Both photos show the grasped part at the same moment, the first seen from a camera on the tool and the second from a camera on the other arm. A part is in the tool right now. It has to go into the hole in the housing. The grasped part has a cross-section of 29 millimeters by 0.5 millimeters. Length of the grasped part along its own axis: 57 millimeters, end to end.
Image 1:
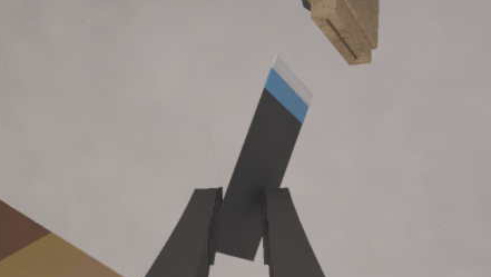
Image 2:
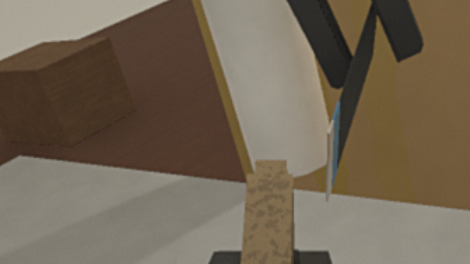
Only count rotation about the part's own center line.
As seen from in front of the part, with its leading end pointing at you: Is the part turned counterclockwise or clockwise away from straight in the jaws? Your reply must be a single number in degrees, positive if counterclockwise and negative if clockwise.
-28
